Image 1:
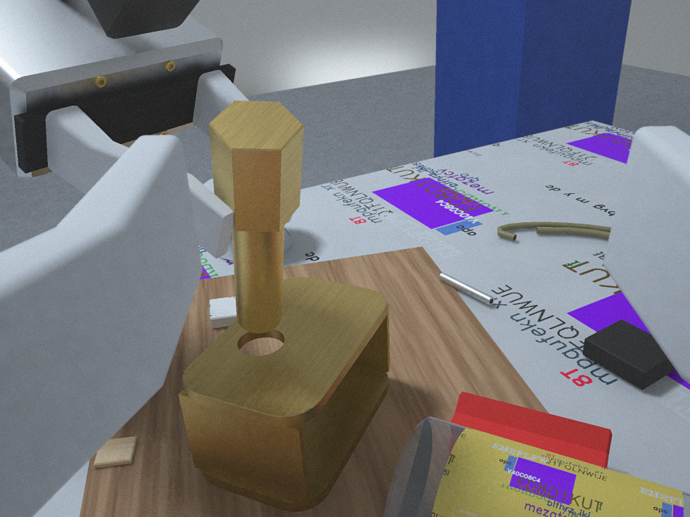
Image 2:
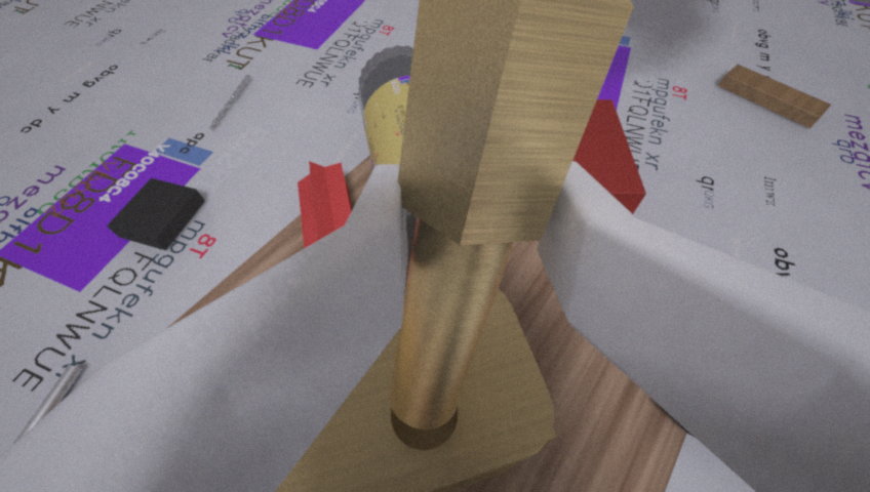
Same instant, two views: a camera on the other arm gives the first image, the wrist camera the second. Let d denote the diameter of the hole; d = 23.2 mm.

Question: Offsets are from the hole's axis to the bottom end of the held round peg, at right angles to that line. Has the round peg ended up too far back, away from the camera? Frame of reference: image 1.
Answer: No
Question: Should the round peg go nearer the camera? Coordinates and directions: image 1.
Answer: No
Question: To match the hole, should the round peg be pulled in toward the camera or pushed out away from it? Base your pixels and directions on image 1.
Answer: Pushed out
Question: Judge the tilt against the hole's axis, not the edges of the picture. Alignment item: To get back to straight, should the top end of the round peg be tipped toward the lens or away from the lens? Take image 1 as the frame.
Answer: The top end should be tipped 21° away from the lens.
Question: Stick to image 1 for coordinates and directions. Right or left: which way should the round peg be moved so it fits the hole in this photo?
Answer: left
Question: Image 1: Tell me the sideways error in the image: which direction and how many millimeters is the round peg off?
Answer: Right, 0.9 mm
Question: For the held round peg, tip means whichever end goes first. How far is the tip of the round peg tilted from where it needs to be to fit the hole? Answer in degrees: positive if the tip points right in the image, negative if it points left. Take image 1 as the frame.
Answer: -4°
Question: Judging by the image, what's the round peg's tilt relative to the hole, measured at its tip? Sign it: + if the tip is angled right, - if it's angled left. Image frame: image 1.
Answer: -4°
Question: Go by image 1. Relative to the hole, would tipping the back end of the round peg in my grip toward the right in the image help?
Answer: No
